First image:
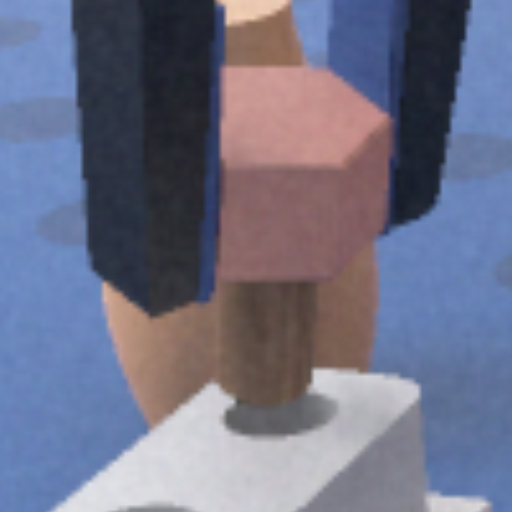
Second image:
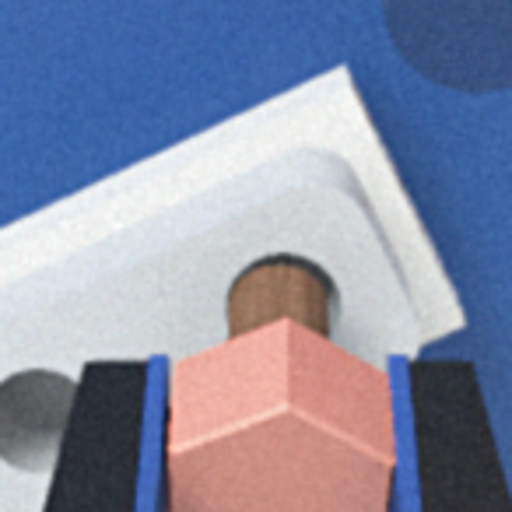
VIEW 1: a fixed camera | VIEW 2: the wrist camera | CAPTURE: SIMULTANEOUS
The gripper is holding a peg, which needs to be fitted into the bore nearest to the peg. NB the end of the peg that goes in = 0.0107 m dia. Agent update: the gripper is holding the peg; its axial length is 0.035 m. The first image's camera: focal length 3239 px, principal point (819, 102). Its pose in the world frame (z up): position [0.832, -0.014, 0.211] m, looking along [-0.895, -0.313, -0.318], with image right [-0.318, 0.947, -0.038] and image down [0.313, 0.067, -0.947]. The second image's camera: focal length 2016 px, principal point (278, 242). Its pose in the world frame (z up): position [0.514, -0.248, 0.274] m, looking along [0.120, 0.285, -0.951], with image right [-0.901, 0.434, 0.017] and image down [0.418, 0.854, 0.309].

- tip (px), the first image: (262, 388)
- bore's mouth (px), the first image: (280, 413)
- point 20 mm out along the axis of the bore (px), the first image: (263, 243)
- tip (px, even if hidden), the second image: (278, 299)
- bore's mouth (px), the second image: (283, 308)
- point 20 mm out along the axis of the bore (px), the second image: (287, 376)
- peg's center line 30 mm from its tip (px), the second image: (278, 476)
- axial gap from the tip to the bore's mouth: 2.7 mm
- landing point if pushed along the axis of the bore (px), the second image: (277, 291)
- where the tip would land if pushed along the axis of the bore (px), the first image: (265, 410)
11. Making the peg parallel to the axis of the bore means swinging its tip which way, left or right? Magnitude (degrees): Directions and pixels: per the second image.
left, 1.7 deg
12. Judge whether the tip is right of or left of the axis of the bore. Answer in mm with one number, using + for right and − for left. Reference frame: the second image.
-0.5
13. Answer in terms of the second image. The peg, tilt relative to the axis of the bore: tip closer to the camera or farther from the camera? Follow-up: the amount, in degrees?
closer, 14.2 deg
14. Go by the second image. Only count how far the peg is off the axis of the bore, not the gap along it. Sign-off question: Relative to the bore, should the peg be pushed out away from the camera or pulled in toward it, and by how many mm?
Out away from the camera, 2.0 mm
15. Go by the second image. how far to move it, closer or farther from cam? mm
farther, 2.0 mm
